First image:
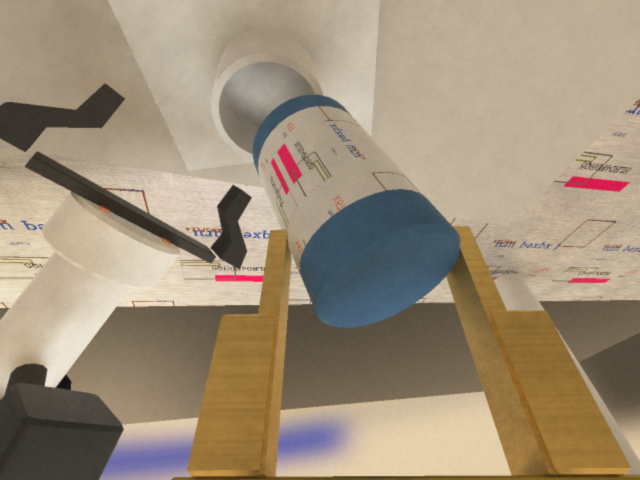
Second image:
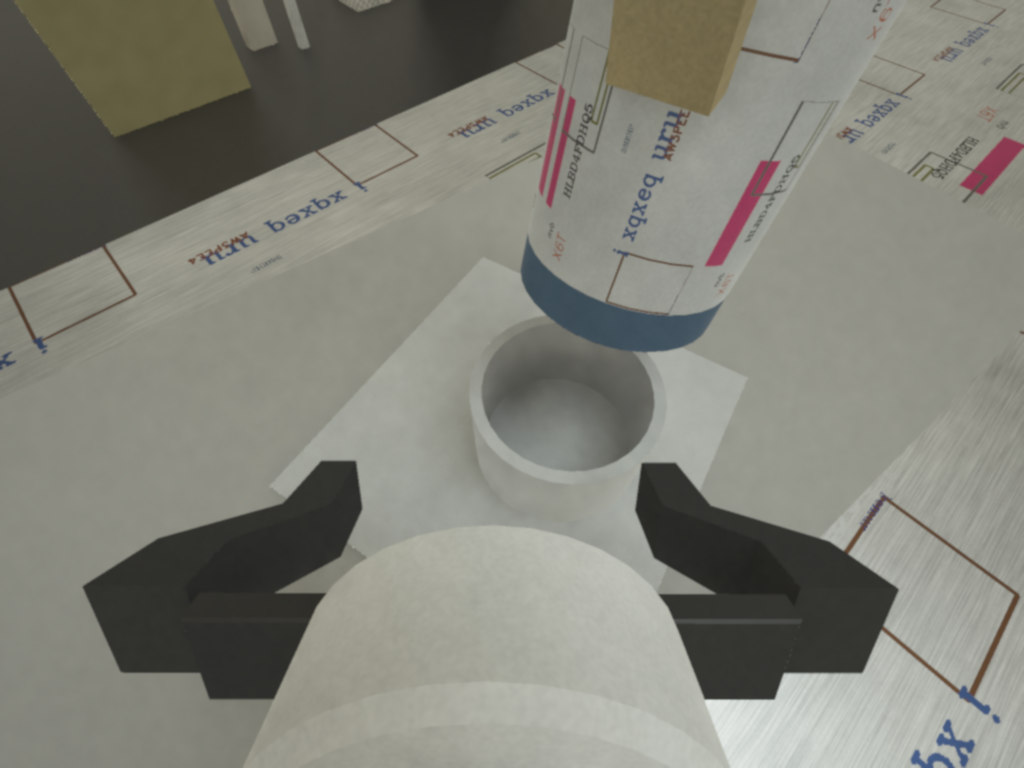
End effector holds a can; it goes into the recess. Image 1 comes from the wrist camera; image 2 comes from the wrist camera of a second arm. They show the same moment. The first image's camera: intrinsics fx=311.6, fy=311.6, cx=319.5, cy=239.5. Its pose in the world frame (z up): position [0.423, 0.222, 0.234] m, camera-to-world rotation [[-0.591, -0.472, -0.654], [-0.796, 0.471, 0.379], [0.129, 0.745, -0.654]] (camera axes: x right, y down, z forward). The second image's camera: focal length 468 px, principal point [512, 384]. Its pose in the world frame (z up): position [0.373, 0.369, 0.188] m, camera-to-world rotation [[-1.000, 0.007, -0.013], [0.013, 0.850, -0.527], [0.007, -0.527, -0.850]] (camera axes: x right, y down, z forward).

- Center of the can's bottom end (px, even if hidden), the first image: [304, 146]
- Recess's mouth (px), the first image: [270, 115]
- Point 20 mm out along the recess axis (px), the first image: [271, 132]
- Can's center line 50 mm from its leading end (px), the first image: [341, 205]
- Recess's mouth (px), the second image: [567, 389]
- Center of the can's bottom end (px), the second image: [613, 289]
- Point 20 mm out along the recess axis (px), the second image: [574, 357]
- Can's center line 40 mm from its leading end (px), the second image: [665, 155]
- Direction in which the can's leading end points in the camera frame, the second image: [-0.16, 0.67, 0.73]
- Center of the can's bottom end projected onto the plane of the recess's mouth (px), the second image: [594, 358]
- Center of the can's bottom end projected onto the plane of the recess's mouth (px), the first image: [298, 115]

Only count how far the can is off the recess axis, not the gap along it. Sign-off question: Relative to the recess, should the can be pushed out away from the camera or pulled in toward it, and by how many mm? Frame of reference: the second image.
In toward the camera, 16 mm

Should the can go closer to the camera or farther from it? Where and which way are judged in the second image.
Closer

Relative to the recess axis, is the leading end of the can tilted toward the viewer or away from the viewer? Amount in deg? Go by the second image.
Toward, 13°

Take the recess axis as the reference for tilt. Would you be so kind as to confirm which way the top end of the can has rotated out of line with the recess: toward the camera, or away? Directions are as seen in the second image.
Away

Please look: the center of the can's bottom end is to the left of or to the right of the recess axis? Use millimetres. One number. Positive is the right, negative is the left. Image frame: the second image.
7

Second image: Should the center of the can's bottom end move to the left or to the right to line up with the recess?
Left

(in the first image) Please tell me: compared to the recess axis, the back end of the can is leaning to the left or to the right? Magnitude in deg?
Right, 14°

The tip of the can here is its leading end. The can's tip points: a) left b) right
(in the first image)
a
